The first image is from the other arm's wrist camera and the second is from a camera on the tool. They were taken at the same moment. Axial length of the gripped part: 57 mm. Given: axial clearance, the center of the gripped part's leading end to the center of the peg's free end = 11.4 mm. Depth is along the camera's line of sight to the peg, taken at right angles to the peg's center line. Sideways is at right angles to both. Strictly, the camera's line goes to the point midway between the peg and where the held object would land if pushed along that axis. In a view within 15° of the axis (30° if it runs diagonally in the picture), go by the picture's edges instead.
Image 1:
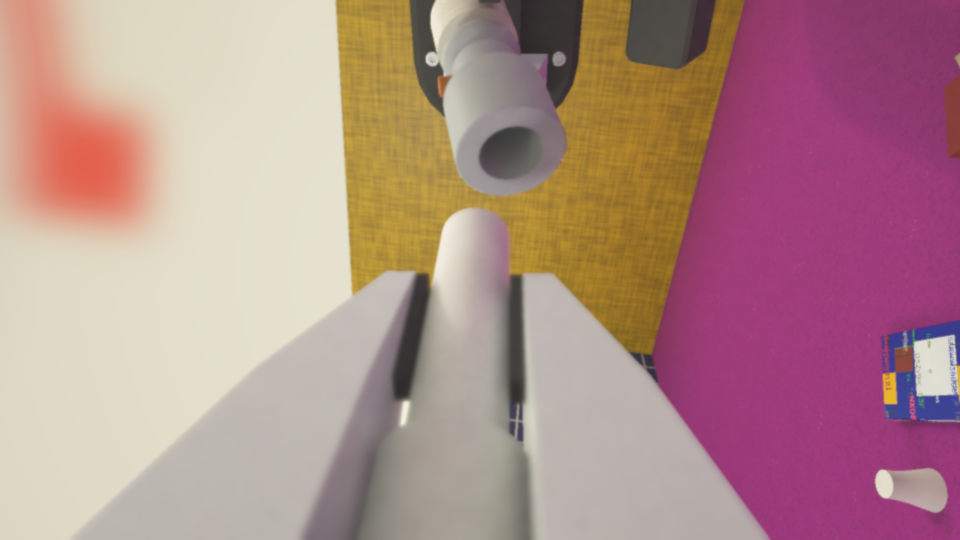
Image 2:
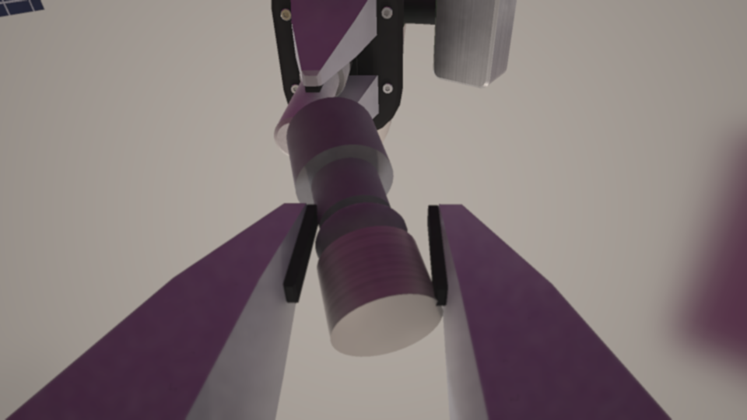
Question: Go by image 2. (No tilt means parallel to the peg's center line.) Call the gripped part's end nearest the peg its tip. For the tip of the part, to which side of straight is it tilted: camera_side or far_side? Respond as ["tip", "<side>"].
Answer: ["tip", "camera_side"]
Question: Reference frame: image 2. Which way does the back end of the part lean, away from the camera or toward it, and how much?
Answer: Away from the camera, 4 degrees.
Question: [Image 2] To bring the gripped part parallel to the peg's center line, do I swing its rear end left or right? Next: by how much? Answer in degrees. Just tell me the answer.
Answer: 20° left
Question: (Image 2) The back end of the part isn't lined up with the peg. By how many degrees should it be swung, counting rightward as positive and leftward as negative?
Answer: -20°
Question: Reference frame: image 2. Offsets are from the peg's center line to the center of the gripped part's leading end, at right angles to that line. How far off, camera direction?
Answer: 11.5 mm too close to the camera.
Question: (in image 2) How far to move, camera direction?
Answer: 11.5 mm away from the camera.
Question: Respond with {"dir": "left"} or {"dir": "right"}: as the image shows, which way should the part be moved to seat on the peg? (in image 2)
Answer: {"dir": "left"}
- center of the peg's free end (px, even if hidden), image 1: (476, 234)
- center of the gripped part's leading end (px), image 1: (511, 154)
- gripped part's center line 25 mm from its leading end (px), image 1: (490, 86)
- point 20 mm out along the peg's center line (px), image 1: (480, 190)
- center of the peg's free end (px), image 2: (295, 140)
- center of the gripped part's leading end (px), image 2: (331, 135)
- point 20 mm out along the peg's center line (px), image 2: (280, 174)
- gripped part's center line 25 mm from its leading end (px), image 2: (350, 200)
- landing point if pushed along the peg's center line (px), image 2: (336, 117)
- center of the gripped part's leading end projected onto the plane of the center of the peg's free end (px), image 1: (511, 177)
